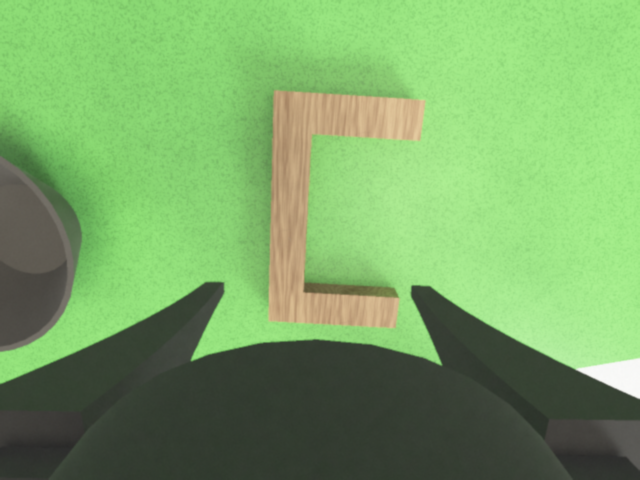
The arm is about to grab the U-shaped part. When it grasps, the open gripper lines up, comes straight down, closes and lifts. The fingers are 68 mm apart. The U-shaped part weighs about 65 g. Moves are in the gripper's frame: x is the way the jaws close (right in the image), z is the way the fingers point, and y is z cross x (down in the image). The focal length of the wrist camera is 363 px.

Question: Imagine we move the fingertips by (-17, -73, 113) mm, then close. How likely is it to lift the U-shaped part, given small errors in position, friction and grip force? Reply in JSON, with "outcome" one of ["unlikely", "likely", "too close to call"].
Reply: {"outcome": "unlikely"}

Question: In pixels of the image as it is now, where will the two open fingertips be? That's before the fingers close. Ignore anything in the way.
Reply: (236, 100) and (348, 102)

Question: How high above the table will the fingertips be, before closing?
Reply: 4 mm
